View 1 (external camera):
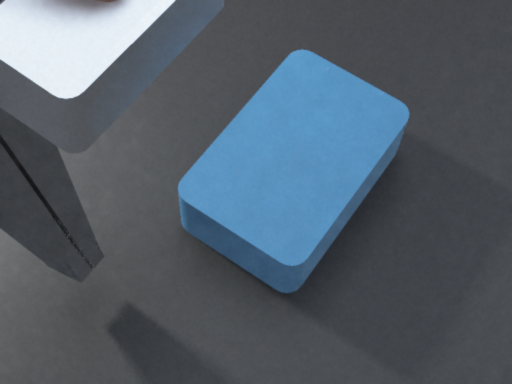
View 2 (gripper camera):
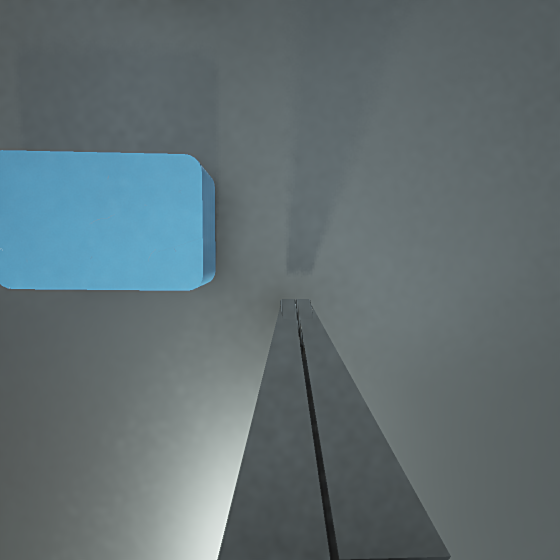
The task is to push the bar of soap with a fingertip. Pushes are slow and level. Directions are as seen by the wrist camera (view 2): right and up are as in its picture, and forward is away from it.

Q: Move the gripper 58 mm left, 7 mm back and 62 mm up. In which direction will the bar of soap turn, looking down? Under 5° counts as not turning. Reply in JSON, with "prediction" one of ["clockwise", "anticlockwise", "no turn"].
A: {"prediction": "anticlockwise"}

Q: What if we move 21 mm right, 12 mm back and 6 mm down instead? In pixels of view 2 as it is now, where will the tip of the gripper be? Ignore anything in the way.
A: [345, 334]
